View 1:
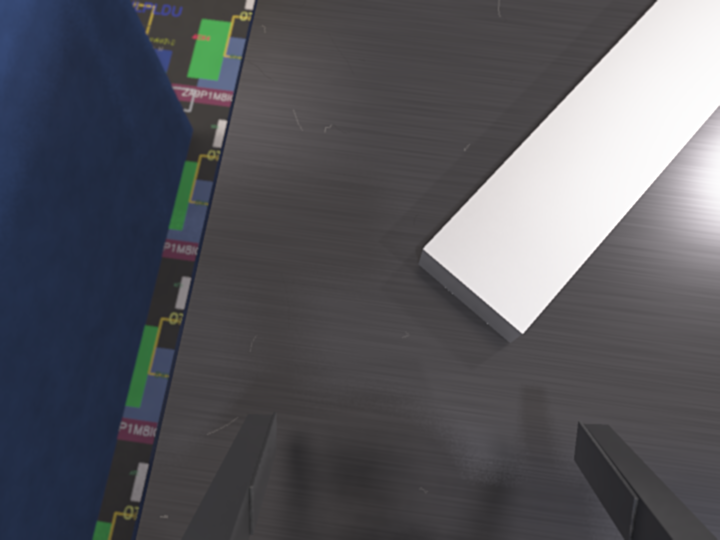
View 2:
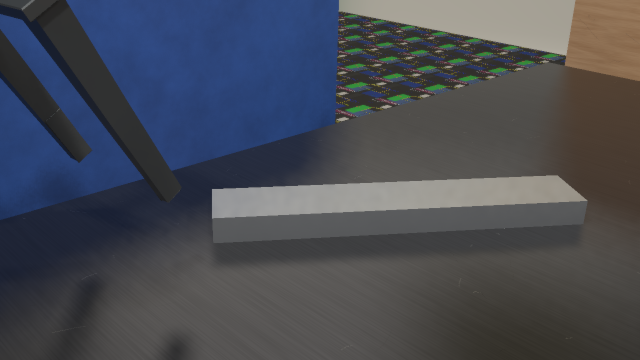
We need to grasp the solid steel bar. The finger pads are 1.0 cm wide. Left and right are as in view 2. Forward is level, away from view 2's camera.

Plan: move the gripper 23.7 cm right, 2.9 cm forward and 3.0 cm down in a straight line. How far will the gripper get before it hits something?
About 19.9 cm
